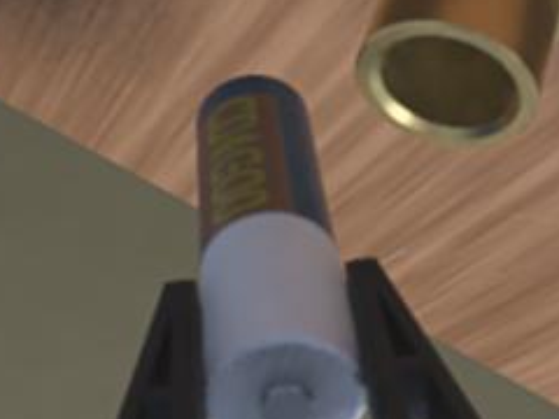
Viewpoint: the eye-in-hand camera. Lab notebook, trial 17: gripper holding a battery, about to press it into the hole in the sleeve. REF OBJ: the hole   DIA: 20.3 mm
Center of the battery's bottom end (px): (253,124)
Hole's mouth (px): (443,89)
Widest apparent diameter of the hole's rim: 137 px
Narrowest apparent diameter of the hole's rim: 88 px
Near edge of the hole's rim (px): (464,47)
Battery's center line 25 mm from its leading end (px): (263,209)
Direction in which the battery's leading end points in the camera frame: [-0.07, -0.50, 0.86]
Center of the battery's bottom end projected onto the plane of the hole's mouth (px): (262,102)

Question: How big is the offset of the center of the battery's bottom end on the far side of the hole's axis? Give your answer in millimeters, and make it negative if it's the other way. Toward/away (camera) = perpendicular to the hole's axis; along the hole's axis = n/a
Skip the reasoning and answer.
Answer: 18.7

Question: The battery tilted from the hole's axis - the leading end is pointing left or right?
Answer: Left

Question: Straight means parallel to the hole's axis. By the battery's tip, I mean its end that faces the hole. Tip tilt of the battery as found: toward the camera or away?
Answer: As found, the tip is tilted 28.2° away from the camera.

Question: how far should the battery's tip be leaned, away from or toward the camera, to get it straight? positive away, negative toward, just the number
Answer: -28.2°
